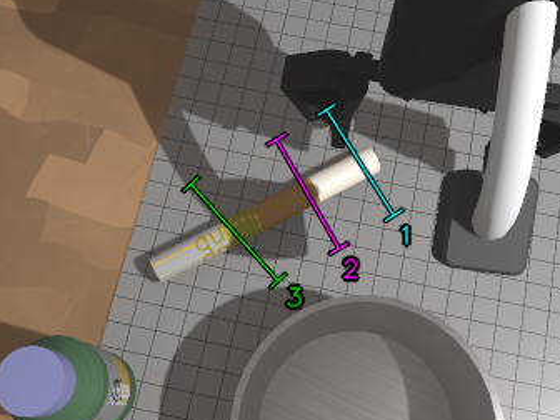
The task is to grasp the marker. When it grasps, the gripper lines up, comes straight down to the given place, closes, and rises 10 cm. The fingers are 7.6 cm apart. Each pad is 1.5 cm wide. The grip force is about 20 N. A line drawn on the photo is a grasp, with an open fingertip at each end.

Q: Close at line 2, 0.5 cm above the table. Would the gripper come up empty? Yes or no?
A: No
